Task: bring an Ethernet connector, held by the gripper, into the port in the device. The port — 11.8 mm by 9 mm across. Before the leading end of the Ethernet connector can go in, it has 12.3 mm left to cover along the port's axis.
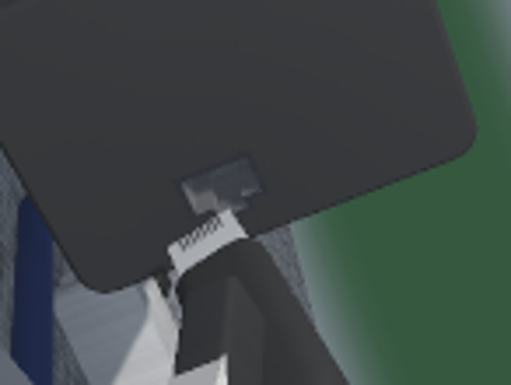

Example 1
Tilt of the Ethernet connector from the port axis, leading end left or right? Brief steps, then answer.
Leading end at [208, 242]
30 mm back along its center line: [256, 337]
If it were straight, that would be at [219, 355]
The difference has a component of 38.7 px right
At about 7.27 px/mm, that's 38.7 / 7.27 = 5.3 mm
Its back end leans asin(5.3 / 30) = 10° that way, so its leading end points left
So: Left
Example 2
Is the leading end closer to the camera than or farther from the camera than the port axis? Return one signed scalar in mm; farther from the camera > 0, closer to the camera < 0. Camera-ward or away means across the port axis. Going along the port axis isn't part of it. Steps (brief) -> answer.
Leading end at [208, 242], port at [220, 186]
Gap along the axis ≈ 12.3 mm
Pushed straight in, it lands at [204, 205]
Its miss has a component of 17.1 px farther from the camera
Scale that way ≈ 5.15 px/mm
Offset = 17.1 / 5.15 = 3.3 mm
So: 3.3
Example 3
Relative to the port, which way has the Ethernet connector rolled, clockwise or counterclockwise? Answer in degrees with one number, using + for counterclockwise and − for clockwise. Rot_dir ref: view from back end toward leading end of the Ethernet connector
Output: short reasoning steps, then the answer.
Across its leading end, its midline runs from [177, 262] to [238, 223]
Matched to the port, that would run from [175, 259] to [240, 226]
So it's rolled about 7° counterclockwise
So: 7
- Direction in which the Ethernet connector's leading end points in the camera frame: [-0.30, -0.46, 0.84]
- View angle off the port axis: 28°
